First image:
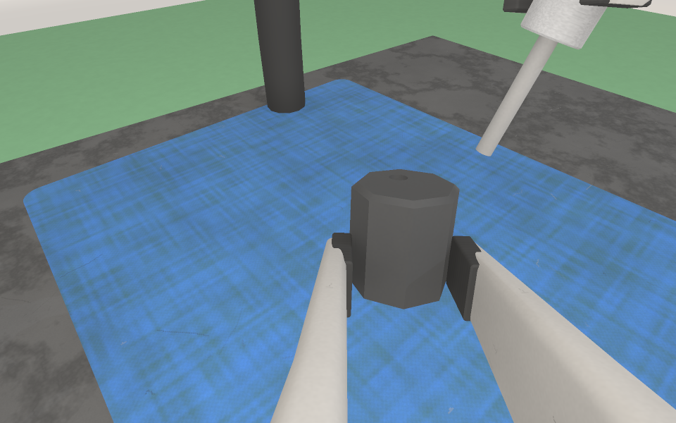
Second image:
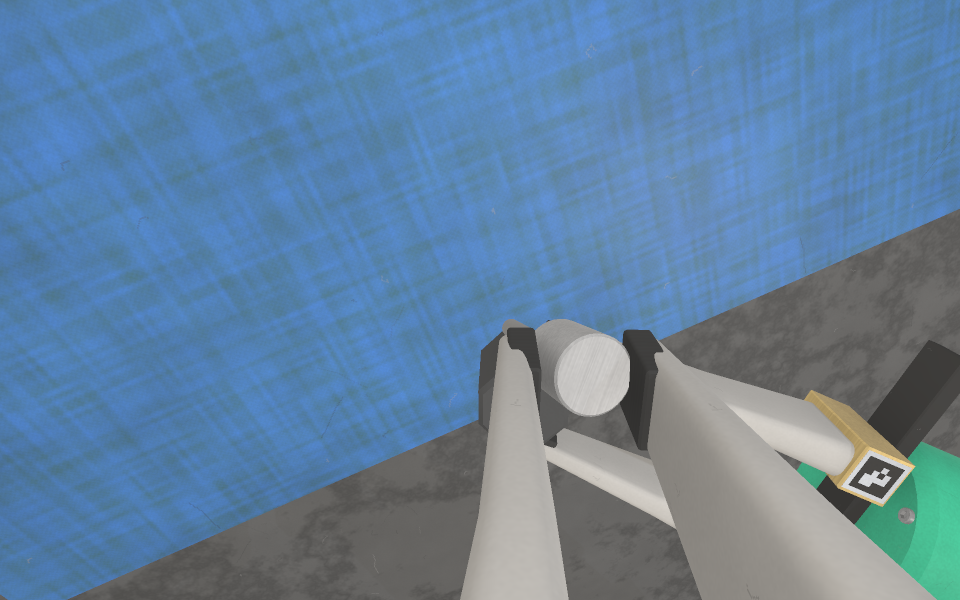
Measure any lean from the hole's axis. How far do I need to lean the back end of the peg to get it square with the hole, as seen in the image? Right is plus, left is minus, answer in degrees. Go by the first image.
-19°

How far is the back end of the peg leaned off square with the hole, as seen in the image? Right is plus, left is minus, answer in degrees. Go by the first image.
19°

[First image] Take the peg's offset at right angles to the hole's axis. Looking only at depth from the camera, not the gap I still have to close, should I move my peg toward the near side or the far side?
Toward the near side.

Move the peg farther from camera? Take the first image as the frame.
No

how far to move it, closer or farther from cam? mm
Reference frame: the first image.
closer, 17 mm

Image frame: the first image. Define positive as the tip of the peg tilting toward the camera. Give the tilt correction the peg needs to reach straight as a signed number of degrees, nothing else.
7

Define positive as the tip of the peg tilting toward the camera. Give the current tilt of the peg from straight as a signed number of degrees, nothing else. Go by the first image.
-7

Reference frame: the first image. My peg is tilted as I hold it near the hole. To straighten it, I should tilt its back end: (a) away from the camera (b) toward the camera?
a

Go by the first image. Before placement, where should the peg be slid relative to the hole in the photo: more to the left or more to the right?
It should be slid more to the left.

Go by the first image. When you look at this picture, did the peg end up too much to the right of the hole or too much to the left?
right
